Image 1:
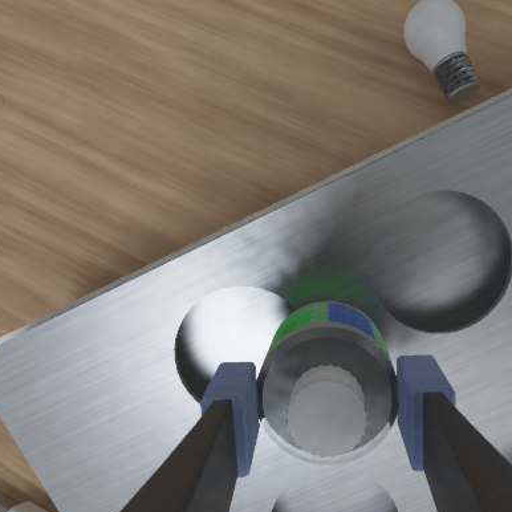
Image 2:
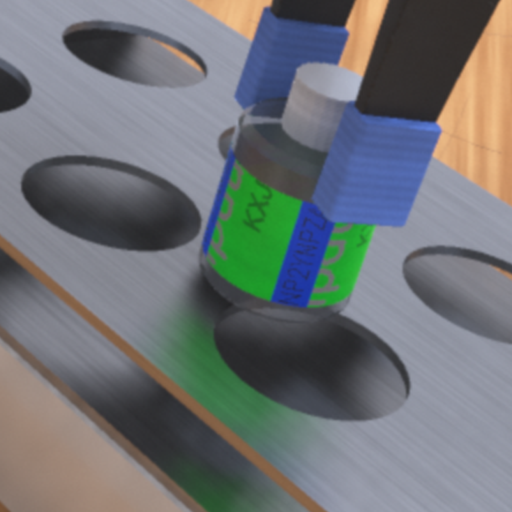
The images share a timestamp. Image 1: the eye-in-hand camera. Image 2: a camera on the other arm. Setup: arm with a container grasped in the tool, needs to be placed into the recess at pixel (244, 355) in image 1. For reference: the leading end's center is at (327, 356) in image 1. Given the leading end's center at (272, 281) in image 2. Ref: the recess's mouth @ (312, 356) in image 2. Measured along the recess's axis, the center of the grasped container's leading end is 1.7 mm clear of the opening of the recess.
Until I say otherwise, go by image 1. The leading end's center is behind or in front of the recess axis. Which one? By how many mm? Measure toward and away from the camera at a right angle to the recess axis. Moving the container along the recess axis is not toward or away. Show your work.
Image 1: leading end at (327, 356), recess at (244, 355)
Image 2: leading end at (272, 281), recess at (312, 356)
Let g be the gap along the axis, d the offset away from image 1's camera, and s the offset to the right in image 1
s ≈ 24.8 mm
In image 1 it looks -8.5 mm out along the axis: 0.32 g + 0.92 d - 0.21 s = -8.5
In image 2 it looks 12.2 mm out along the axis: 0.86 g + 0.2 d + 0.47 s = 12.2
Solving: g = 1.6 mm, d = -4.1 mm
=> in front, 4.1 mm
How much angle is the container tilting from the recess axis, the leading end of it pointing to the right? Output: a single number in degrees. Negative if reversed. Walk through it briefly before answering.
Leading end at (327, 356)
30 mm back along its center line: (327, 389)
If it were straight, that would be at (330, 393)
The difference has a component of 4.0 px to the left
At about 4.05 px/mm, that's 4.0 / 4.05 = 1.0 mm
Its tail end leans asin(1.0 / 30) = 2° that way, so its leading end points to the right
=> 2
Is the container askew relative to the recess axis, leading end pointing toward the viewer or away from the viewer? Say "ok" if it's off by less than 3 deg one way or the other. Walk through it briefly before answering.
If it were straight, the container would be seen about 17° from end-on
It's seen about 16° from end-on
Its tail end leans 17 - 16 = 1° toward the viewer, so its leading end points away from the viewer
=> ok
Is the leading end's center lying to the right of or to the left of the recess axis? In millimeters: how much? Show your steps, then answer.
Leading end at (327, 356), recess at (244, 355)
Gap along the axis ≈ 1.7 mm
Pushed straight in, it lands at (327, 354)
Its miss has a component of 82.4 px to the right
Scale that way ≈ 3.33 px/mm
Offset = 82.4 / 3.33 = 24.7 mm
=> right, 24.7 mm
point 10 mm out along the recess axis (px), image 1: (239, 365)
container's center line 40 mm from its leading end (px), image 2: (323, 122)
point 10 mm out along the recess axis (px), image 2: (327, 316)
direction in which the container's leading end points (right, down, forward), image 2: [-0.27, 0.87, 0.40]
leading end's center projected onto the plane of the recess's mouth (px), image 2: (270, 287)
